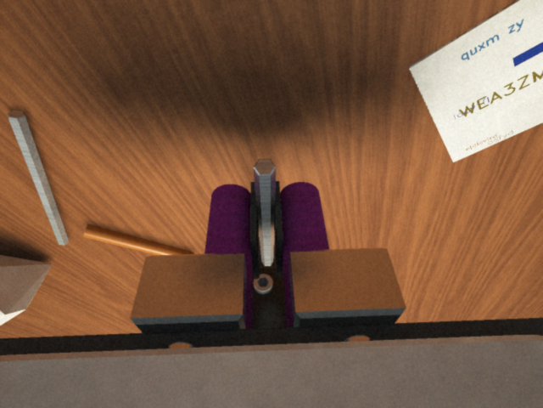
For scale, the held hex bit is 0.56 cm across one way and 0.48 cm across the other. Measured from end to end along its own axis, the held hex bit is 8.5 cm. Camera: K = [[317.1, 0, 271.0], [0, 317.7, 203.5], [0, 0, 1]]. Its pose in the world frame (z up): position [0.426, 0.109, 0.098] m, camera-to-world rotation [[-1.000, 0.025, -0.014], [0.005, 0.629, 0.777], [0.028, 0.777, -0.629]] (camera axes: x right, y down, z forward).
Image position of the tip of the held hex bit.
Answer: (267, 261)
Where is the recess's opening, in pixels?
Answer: (263, 282)
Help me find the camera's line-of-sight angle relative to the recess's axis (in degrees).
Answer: 25°
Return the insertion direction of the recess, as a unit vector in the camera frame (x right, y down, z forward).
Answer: [0.00, 0.63, 0.78]
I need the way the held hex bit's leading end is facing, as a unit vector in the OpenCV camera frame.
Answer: [0.00, 0.43, 0.90]
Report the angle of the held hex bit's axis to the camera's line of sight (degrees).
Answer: 15°
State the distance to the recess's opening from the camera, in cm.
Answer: 17.6 cm
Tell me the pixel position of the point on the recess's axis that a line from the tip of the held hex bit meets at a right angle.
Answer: (261, 260)
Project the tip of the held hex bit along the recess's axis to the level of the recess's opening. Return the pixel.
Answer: (268, 283)
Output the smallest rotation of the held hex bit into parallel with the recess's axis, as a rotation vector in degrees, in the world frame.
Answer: [13, 0, 0]
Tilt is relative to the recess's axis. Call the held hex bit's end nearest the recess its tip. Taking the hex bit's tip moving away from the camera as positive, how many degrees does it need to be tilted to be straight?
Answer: -13°
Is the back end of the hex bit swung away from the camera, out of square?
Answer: No
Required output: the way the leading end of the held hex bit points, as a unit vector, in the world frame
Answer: [0.00, 0.97, -0.23]
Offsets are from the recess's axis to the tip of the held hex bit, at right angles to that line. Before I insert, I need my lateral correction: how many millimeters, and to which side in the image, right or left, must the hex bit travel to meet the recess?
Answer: 3 mm, left
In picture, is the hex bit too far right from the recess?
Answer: Yes
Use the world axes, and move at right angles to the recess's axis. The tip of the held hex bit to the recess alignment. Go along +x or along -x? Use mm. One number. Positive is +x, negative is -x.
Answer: 3
